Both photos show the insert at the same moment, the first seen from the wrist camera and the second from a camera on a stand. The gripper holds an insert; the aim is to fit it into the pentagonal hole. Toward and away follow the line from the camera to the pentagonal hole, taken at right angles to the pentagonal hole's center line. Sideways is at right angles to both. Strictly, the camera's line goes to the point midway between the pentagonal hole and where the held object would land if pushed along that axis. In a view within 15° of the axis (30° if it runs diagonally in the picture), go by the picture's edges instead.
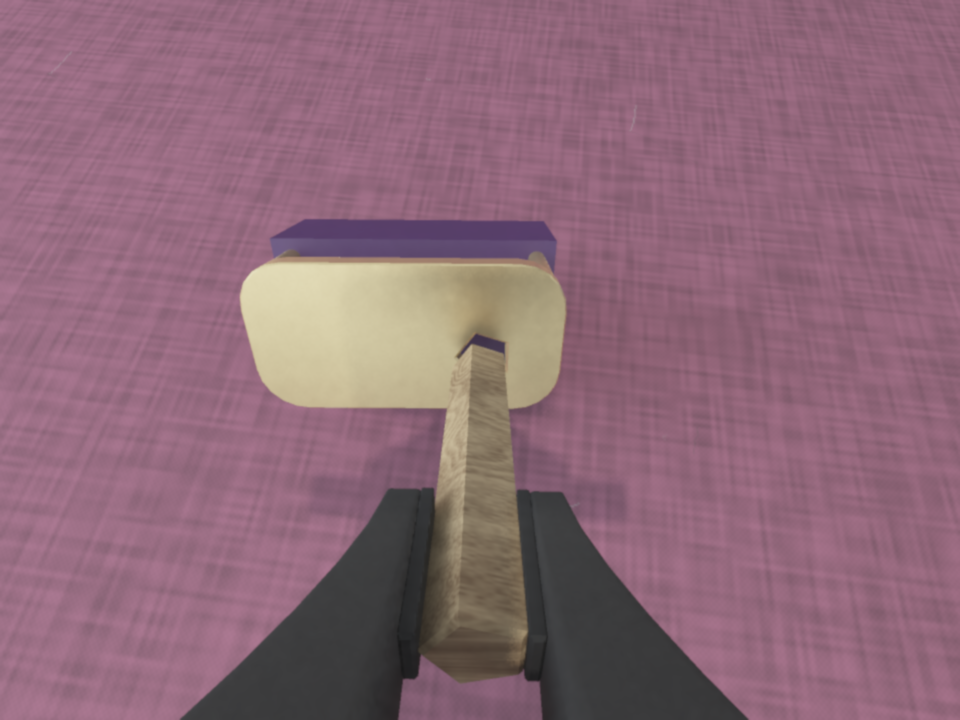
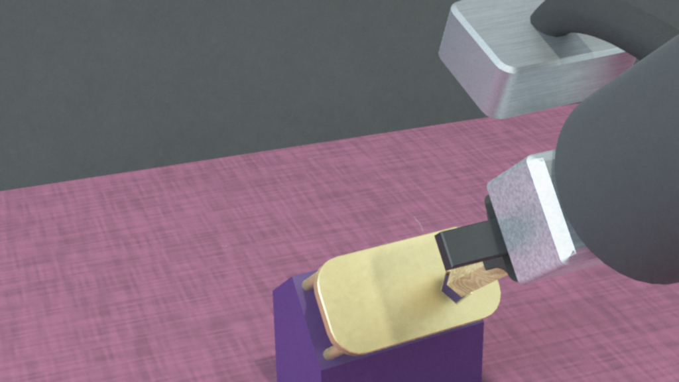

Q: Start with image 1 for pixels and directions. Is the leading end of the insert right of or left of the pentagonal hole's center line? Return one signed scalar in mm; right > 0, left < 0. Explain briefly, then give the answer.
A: Leading end at (480, 366), pentagonal hole at (483, 358)
Gap along the axis ≈ 6.8 mm
Pushed straight in, it lands at (480, 354)
Its miss has a component of 3.5 px left
Scale that way ≈ 3.7 px/mm
Offset = 3.5 / 3.7 = 0.9 mm
Answer: -0.9
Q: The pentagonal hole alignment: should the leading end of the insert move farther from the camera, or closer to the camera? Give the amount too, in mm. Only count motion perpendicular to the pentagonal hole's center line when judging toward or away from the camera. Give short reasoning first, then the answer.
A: Image 1: leading end at (480, 366), pentagonal hole at (483, 358)
Image 2: leading end at (460, 281), pentagonal hole at (456, 286)
Let g be the gap along the axis, d the offset away from image 1's camera, and s the offset to the right in image 1
s ≈ -1.0 mm
In image 1 it looks 2.2 mm out along the axis: 0.47 g + 0.88 d + 0.01 s = 2.2
In image 2 it looks 2.6 mm out along the axis: 0.48 g - 0.13 d + 0.87 s = 2.6
Solving: g = 6.9 mm, d = -1.2 mm
Answer: 1.2 mm farther
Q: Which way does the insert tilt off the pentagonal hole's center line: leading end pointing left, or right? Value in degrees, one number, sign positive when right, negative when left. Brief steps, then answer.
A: Leading end at (480, 366)
50 mm back along its center line: (478, 523)
If it were straight, that would be at (481, 523)
The difference has a component of 2.9 px left
At about 6.42 px/mm, that's 2.9 / 6.42 = 0.5 mm
Its back end leans asin(0.5 / 50) = 1° that way, so its leading end points right
Answer: 1
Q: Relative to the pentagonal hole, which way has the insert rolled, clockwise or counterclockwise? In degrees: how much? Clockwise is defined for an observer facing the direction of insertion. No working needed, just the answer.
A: 1 degree clockwise
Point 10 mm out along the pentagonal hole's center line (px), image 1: (484, 377)
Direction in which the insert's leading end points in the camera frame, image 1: [0.01, -0.48, 0.88]
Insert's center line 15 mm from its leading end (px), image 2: (475, 273)
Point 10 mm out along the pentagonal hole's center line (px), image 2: (466, 281)
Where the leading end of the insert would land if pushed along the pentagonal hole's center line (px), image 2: (453, 284)
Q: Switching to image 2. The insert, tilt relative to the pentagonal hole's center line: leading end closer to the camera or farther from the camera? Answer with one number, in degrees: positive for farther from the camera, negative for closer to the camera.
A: 1
